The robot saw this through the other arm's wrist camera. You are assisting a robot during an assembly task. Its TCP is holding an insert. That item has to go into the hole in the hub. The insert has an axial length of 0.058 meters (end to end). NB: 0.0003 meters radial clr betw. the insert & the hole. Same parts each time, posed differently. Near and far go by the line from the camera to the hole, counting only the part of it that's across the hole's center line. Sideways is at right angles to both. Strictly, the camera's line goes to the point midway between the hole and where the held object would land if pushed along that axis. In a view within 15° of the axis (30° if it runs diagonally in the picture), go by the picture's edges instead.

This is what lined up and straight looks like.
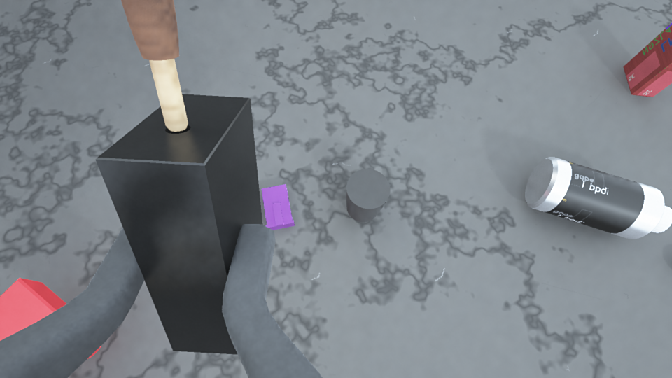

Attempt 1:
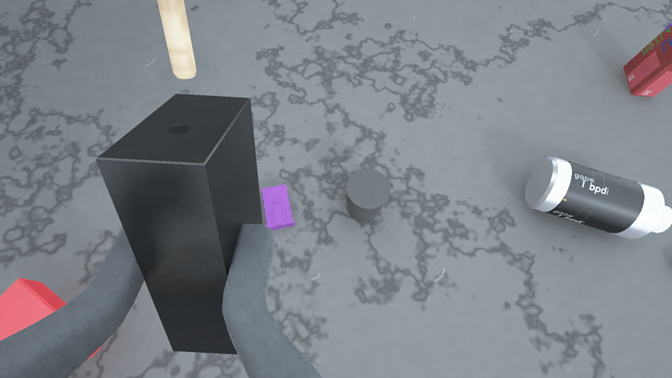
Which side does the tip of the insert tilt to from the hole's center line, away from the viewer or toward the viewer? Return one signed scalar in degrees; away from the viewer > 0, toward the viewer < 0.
0
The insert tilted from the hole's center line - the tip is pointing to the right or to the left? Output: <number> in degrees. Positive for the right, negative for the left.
0
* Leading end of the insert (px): x=185, y=76
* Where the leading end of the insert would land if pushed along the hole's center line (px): x=195, y=124
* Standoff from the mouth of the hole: 9.4 mm

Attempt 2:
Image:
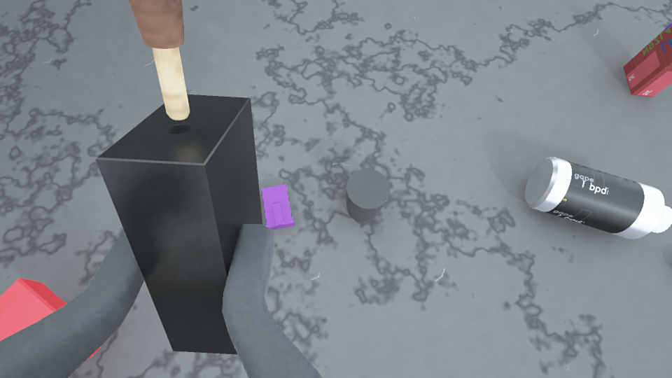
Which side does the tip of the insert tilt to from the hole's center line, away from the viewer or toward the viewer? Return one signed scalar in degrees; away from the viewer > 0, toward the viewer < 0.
7
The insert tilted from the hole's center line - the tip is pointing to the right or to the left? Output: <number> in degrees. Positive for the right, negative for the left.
-1
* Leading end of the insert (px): x=179, y=115
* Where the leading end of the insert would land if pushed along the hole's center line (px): x=182, y=130
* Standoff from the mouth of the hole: 3.0 mm

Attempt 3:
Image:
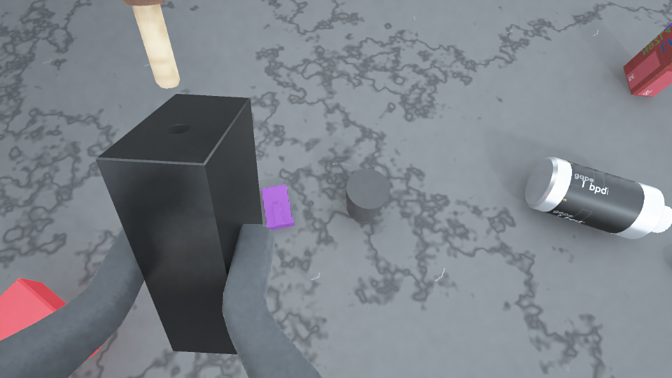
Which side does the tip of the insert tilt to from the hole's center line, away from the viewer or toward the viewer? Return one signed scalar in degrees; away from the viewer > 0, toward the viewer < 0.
4
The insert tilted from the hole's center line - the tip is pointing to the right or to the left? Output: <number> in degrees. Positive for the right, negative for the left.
3
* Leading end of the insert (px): x=169, y=84
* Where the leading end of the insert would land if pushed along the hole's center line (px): x=179, y=128
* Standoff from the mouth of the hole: 8.4 mm

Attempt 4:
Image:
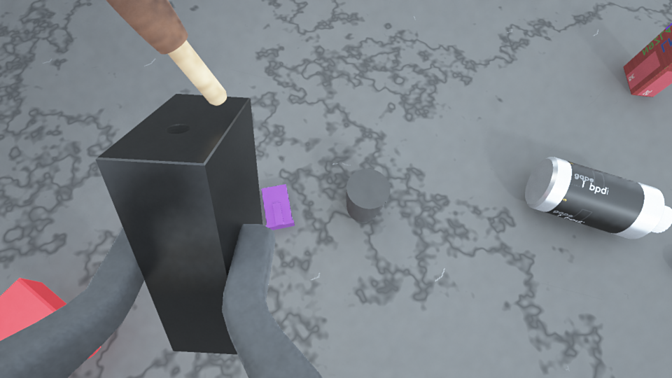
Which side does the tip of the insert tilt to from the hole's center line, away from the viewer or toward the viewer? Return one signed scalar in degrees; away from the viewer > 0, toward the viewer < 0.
12
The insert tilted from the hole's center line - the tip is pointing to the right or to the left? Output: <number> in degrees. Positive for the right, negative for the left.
28
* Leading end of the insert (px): x=220, y=99
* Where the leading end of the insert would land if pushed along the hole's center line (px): x=222, y=118
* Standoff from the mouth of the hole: 4.0 mm

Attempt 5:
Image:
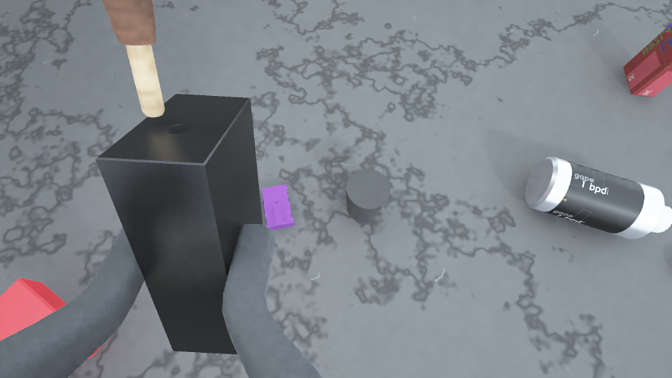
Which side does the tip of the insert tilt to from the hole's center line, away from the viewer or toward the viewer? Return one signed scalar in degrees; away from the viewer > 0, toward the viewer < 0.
1
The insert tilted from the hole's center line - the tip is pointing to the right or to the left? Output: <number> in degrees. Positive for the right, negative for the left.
-2
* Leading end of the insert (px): x=154, y=113
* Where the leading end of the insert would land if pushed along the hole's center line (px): x=156, y=122
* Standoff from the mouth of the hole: 1.8 mm

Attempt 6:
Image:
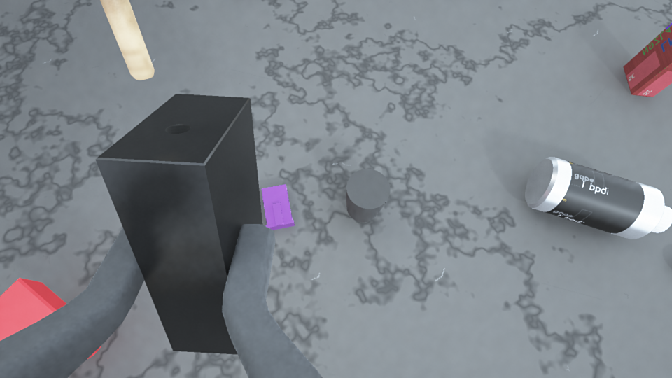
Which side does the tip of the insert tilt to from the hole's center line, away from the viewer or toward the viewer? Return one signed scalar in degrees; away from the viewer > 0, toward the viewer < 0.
1
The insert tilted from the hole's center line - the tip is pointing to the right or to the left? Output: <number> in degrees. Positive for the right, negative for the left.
6
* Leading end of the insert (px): x=144, y=76
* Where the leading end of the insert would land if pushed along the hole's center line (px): x=157, y=124
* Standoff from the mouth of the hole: 9.2 mm

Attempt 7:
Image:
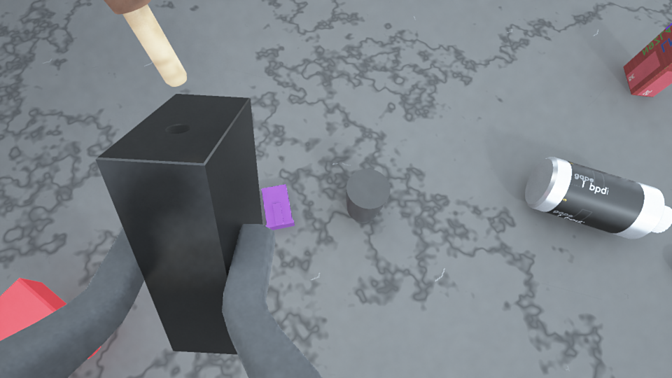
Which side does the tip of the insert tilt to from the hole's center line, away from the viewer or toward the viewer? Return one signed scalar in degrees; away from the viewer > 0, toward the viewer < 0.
8
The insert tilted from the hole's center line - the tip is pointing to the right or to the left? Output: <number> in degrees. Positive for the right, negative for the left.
18
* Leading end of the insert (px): x=178, y=81
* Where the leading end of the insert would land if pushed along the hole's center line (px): x=188, y=126
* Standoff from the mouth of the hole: 8.6 mm
